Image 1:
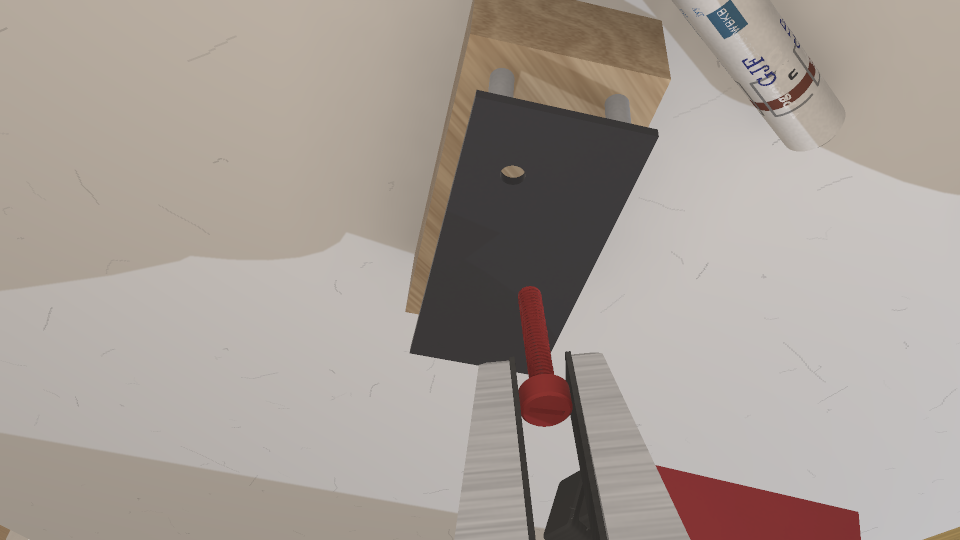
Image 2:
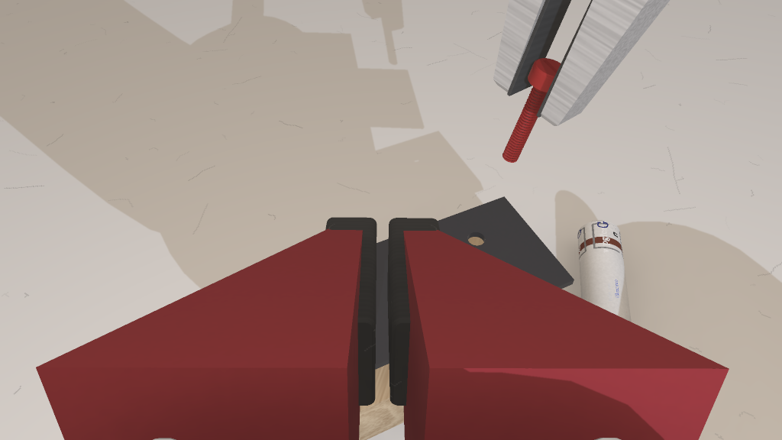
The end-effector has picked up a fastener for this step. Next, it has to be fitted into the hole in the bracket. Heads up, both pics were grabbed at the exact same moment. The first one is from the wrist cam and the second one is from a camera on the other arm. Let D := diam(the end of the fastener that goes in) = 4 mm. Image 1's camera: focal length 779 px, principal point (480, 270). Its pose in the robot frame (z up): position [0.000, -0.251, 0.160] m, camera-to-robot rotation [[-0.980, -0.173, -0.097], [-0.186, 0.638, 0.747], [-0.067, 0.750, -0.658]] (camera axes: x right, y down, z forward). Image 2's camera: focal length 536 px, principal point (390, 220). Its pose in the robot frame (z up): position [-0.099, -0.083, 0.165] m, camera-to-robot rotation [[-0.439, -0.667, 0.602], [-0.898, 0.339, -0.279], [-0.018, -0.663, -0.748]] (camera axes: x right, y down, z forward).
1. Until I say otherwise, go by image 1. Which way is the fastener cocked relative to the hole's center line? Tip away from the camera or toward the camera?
away

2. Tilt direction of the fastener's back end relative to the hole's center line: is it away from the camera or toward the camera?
toward

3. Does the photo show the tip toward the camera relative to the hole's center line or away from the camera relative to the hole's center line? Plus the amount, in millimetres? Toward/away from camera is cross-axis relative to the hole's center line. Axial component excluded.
toward, 3 mm

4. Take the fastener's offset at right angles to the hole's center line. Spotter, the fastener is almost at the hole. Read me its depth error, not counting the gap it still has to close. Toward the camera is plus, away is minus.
+3 mm

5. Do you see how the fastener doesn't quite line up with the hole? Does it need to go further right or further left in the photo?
It needs to go further left.

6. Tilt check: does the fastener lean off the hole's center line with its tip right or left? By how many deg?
left, 7°

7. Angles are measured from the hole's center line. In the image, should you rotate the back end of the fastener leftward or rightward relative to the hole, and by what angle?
Leftward, 7°
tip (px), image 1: (529, 294)
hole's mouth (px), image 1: (512, 175)
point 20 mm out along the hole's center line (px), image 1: (508, 248)
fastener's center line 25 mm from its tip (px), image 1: (546, 407)
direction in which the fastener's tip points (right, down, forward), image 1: [-0.05, -0.63, 0.77]
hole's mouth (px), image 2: (476, 238)
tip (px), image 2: (509, 157)
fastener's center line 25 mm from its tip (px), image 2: (550, 69)
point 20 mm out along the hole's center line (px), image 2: (483, 190)
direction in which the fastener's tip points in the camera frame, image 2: [-0.18, 0.66, 0.73]
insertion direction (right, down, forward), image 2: [0.02, 0.66, 0.75]
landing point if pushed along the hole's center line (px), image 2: (493, 242)
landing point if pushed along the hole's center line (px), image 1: (533, 165)
